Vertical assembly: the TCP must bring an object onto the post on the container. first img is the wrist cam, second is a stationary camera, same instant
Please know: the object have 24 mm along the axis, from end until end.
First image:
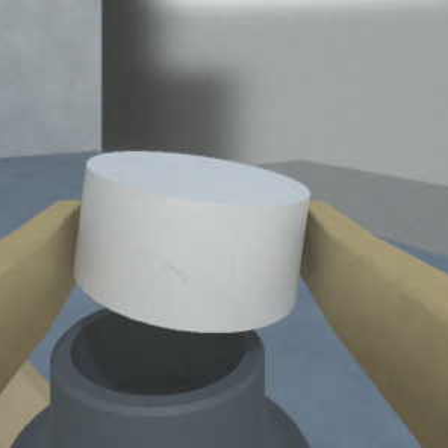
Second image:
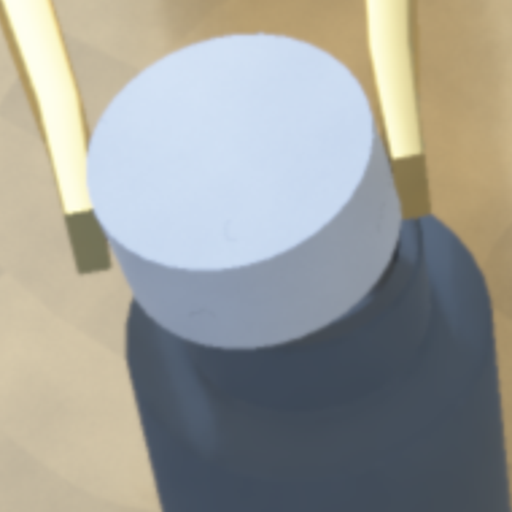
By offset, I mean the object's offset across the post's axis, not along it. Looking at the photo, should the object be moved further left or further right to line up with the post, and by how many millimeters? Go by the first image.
Further left, 5.8 mm
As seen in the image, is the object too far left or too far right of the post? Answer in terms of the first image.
Too far right
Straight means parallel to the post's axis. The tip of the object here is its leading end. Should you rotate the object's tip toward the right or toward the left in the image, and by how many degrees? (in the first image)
Toward the right, 8°
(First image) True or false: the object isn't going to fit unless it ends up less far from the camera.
True
